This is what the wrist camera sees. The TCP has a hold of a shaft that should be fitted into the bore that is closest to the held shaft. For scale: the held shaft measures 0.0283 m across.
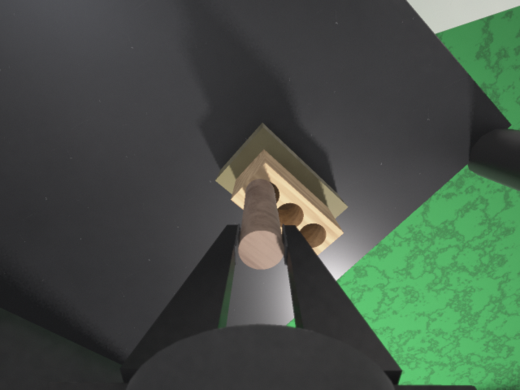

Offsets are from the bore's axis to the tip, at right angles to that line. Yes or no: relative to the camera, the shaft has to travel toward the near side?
No

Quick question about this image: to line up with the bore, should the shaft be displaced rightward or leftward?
It should be displaced rightward.
